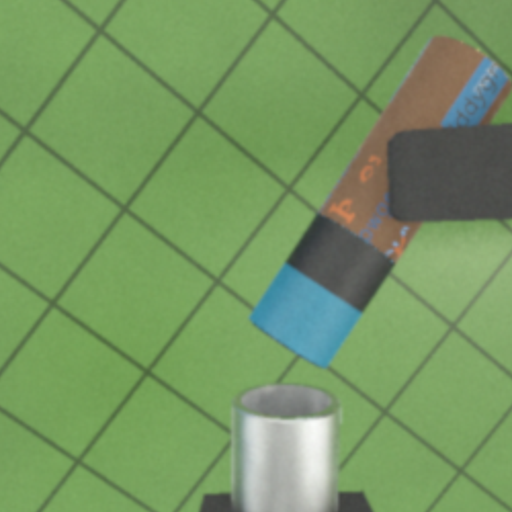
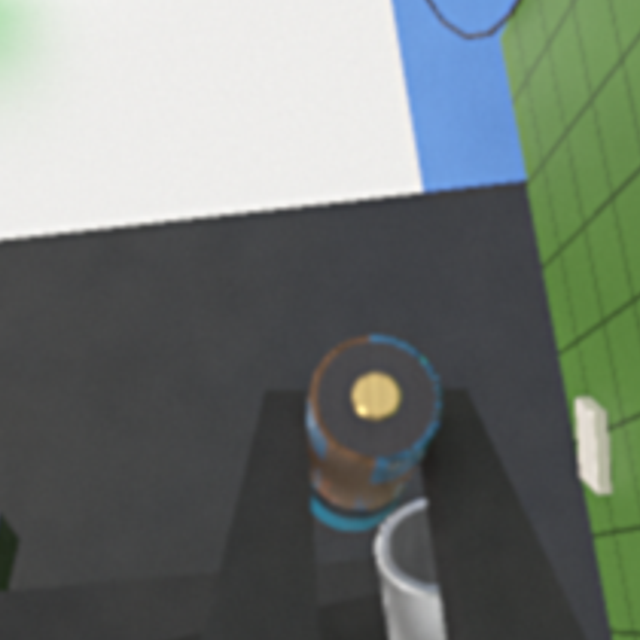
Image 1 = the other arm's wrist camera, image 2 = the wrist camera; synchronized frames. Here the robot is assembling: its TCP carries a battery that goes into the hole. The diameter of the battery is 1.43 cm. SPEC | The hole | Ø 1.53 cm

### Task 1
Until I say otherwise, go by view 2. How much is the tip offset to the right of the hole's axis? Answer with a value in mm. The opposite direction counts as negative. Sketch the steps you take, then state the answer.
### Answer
Tip at [351, 480], hole at [440, 543]
Gap along the axis ≈ 13.5 mm
Pushed straight in, it lands at [361, 543]
Its miss has a component of 77.6 px to the left
Scale that way ≈ 6.81 px/mm
Offset = 77.6 / 6.81 = 11.4 mm
Final answer: -11.4
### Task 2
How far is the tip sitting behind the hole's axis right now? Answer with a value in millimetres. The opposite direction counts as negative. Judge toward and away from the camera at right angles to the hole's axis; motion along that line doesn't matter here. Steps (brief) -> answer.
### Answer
View 2: tip at [351, 480], hole at [440, 543]
View 1: tip at [286, 344], hole at [286, 400]
Let g be the gap along the axis, d the offset away from view 2's camera, and s the offset to the right in view 2
s ≈ -11.4 mm
In view 2 it looks 9.7 mm out along the axis: 0.65 g + 0.76 d + 0.03 s = 9.7
In view 1 it looks 8.6 mm out along the axis: 0.94 g - 0.05 d + 0.35 s = 8.6
Solving: g = 13.5 mm, d = 1.7 mm
Final answer: +1.7
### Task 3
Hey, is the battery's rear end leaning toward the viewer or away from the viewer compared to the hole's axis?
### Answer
toward
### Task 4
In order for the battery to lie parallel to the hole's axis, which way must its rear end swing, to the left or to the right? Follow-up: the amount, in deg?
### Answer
left, 6°
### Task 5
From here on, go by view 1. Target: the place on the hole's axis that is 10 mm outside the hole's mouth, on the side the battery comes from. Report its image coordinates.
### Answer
[286, 344]
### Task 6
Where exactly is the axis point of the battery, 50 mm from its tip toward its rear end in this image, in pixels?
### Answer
[472, 62]
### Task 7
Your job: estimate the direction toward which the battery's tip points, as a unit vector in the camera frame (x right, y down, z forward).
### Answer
[-0.54, 0.83, 0.12]
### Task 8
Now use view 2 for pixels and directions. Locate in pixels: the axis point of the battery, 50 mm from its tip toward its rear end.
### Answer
[376, 398]
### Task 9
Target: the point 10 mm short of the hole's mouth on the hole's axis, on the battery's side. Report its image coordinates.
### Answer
[434, 496]
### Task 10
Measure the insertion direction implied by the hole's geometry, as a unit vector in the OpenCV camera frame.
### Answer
[0.16, 0.81, 0.57]
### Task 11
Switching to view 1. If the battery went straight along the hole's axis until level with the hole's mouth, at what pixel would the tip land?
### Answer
[285, 425]
